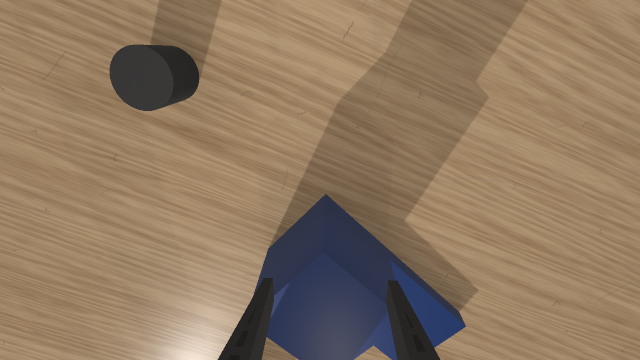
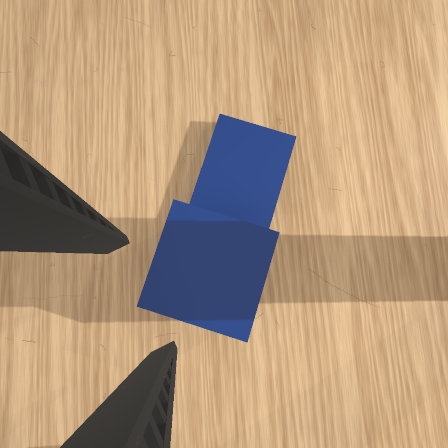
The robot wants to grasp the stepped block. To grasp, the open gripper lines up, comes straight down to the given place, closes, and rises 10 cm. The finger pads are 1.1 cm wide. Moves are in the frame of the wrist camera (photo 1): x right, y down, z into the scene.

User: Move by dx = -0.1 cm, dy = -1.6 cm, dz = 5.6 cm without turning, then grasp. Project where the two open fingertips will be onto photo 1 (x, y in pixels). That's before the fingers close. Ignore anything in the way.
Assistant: (285, 229) and (365, 230)

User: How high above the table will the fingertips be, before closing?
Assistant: 2.2 cm

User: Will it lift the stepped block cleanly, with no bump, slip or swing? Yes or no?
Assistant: No
